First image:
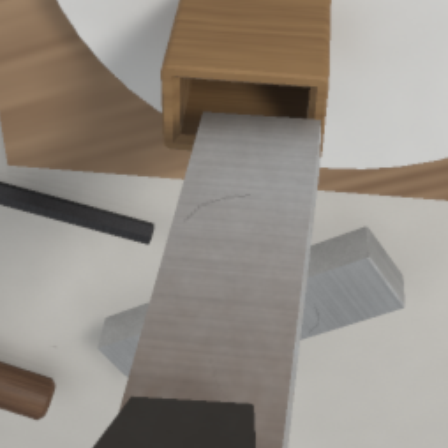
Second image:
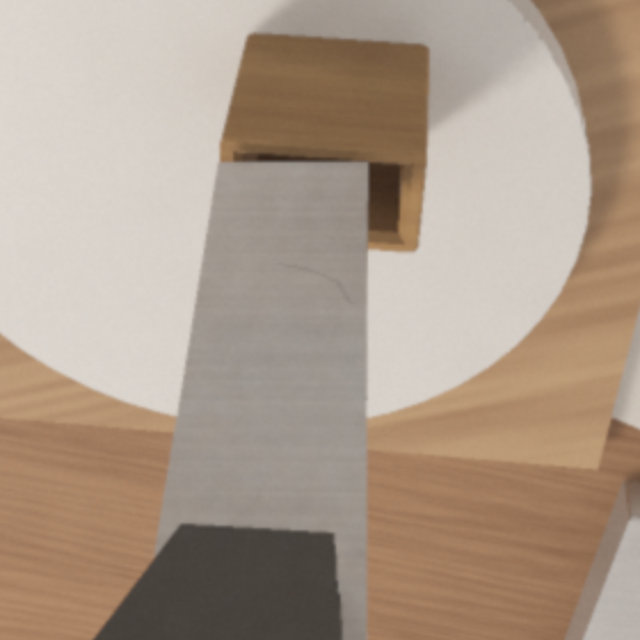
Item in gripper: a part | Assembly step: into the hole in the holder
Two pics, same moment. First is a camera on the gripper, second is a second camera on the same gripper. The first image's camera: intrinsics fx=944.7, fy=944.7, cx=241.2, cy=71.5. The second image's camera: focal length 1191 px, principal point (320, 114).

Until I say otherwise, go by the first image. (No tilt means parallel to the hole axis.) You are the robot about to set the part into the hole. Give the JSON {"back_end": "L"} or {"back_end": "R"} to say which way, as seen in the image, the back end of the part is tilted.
{"back_end": "L"}
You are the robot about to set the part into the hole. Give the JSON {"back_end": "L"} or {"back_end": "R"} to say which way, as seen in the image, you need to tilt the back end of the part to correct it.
{"back_end": "R"}
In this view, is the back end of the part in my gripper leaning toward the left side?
Yes
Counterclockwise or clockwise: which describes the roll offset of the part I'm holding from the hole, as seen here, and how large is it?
Counterclockwise, 3.0°.
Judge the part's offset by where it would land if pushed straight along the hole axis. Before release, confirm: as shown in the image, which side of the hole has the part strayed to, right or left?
Right
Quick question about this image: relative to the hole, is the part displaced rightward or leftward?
It's displaced rightward.
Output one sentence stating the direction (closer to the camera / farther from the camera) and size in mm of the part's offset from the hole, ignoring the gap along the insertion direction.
The part is 2.4 mm farther from the camera.
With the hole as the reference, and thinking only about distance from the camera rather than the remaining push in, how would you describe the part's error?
Further from the camera than the target
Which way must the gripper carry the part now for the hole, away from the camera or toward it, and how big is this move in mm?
Toward the camera, 2.4 mm.
